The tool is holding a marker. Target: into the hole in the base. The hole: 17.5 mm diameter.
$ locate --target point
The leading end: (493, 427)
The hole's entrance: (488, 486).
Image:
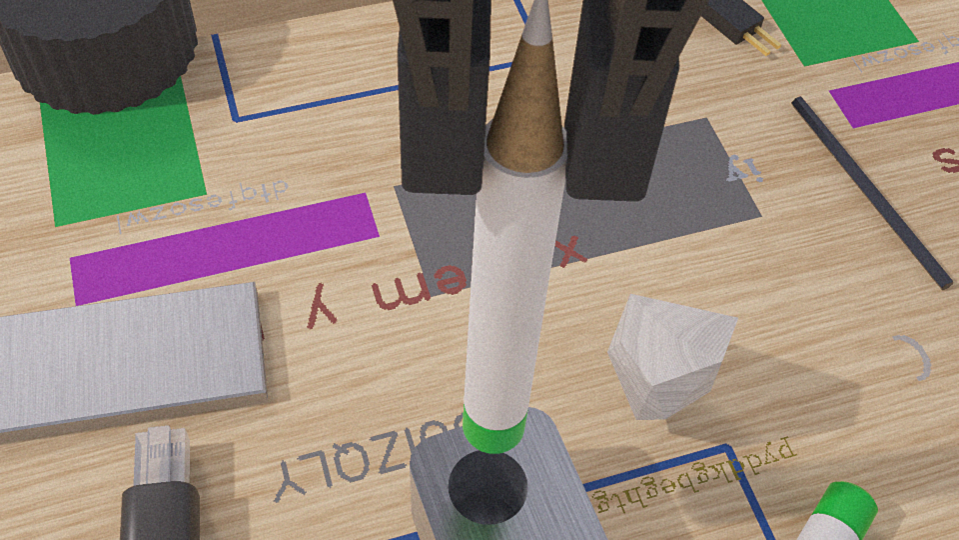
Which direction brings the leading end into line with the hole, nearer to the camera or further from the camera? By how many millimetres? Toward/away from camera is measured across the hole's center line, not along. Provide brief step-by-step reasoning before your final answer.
Leading end at (493, 427), hole at (488, 486)
Gap along the axis ≈ 24.6 mm
Pushed straight in, it lands at (488, 476)
Its miss has a component of 9.6 px further from the camera
Scale that way ≈ 4.27 px/mm
Offset = 9.6 / 4.27 = 2.2 mm
Answer: Nearer, 2.2 mm

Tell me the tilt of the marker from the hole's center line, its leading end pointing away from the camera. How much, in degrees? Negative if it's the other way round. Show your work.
If it were straight, the marker would be seen about 26° from end-on
It's seen about 27° from end-on
Its tail end leans 27 - 26 = 1° further from the camera, so its leading end points nearer to the camera
Answer: -1
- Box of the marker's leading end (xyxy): [467, 404, 519, 451]
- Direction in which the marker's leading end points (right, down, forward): [-0.04, 0.58, 0.82]
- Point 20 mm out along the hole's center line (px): (492, 447)
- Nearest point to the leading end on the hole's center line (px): (493, 437)
